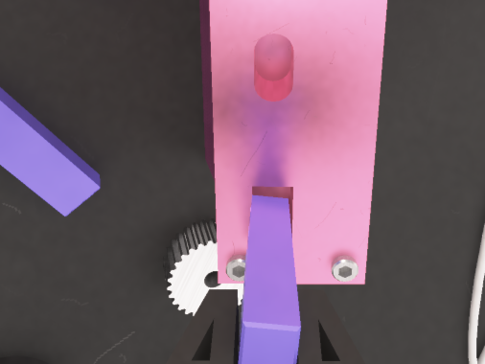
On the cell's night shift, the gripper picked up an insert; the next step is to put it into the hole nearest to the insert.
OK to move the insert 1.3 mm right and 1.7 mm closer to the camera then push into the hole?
No. Swing the insert's tail end 11.0 deg farther from the camera, pivoting on its tip. Twist it 5.5 deg counterclockwise, as seen from its tail end. Then make that move, and slide it straight in.
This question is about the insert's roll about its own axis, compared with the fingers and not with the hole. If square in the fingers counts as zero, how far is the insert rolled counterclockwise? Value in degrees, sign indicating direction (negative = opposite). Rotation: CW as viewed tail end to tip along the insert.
-5.5
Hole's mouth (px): (272, 216)
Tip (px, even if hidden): (266, 226)
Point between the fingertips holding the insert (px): (266, 309)
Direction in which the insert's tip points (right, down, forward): [0.00, -0.15, 0.99]
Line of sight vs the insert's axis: 24.1 deg
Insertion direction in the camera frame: [0.00, -0.34, 0.94]
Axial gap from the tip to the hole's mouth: 1.6 mm
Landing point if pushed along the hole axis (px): (266, 222)
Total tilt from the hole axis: 11.0 deg
